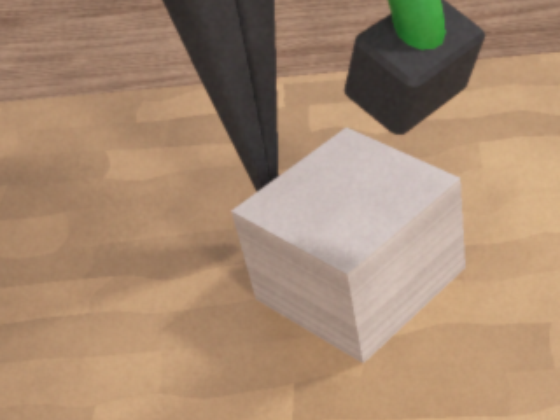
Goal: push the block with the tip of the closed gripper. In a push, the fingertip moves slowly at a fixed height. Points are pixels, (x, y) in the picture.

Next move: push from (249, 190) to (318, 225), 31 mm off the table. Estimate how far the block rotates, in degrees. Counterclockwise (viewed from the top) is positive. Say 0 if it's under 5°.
6
